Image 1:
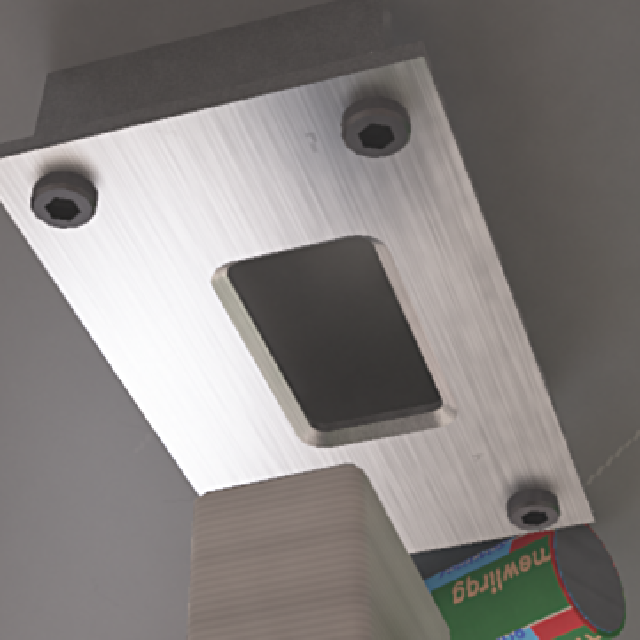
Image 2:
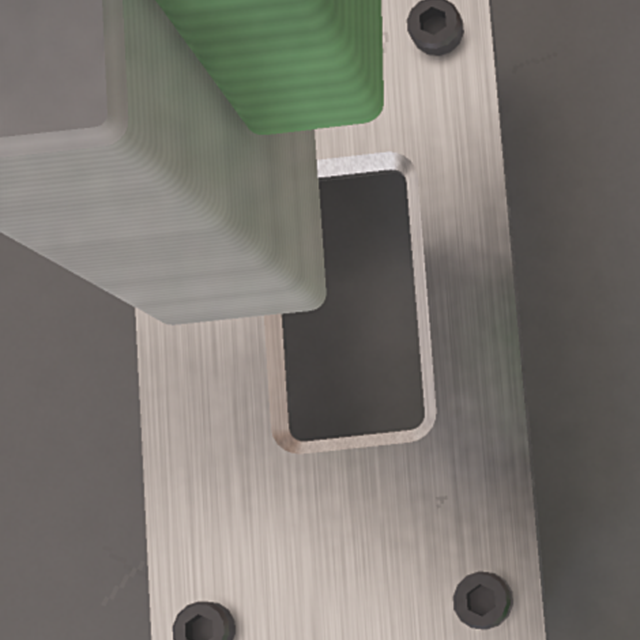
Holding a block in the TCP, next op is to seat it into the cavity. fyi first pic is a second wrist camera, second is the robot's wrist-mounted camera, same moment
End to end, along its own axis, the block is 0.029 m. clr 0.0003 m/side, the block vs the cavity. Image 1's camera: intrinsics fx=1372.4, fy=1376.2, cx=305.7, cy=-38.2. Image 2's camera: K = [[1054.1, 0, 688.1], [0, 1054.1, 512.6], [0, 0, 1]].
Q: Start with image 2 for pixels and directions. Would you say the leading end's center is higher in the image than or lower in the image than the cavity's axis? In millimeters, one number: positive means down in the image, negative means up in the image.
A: -4.4
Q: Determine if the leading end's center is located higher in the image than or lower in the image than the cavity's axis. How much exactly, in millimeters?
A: higher, 4.4 mm
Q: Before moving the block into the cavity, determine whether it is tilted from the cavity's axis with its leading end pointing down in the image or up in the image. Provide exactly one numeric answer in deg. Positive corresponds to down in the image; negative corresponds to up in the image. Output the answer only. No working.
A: 0
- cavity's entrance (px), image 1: (340, 349)
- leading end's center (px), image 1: (328, 562)
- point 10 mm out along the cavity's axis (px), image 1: (342, 445)
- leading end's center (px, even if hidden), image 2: (236, 156)
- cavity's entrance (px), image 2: (345, 300)
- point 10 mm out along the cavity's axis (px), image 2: (305, 267)
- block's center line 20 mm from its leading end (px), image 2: (86, 7)
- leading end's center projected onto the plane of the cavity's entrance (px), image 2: (341, 257)
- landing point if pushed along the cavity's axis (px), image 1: (325, 321)
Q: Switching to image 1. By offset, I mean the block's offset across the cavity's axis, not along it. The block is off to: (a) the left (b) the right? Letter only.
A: a
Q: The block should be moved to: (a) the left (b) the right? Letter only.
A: b
